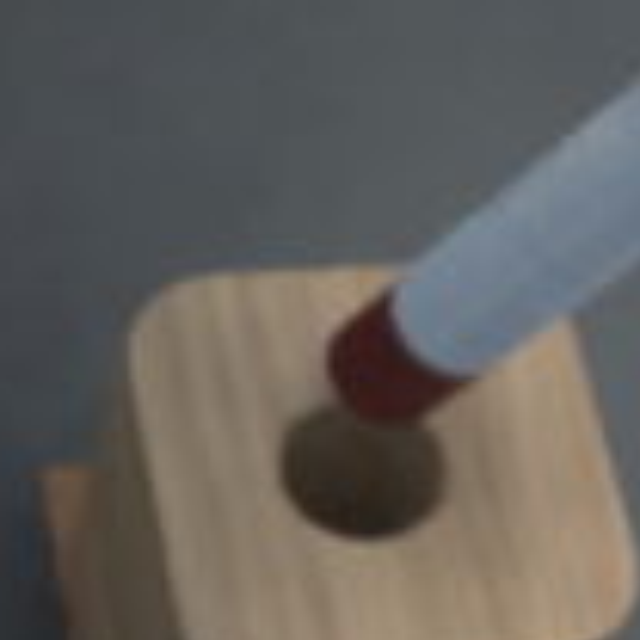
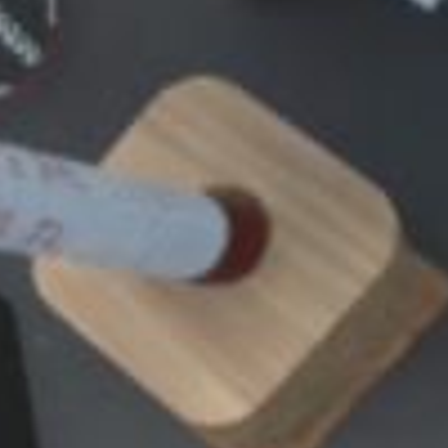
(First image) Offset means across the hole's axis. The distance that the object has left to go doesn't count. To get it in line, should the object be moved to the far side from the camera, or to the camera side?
To the camera side, 4.7 mm.
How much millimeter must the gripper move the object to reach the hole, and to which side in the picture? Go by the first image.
2.4 mm to the right
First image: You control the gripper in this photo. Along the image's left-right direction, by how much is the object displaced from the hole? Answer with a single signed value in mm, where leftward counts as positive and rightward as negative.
+2.4 mm
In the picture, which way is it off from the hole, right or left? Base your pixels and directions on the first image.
left
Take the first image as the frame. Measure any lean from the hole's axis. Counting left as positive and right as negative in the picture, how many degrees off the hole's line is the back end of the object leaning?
-16°
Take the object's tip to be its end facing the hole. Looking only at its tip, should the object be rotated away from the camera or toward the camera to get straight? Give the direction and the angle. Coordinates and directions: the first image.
Away from the camera, 3°
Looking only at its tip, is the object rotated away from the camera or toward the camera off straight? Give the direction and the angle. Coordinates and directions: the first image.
Toward the camera, 3°
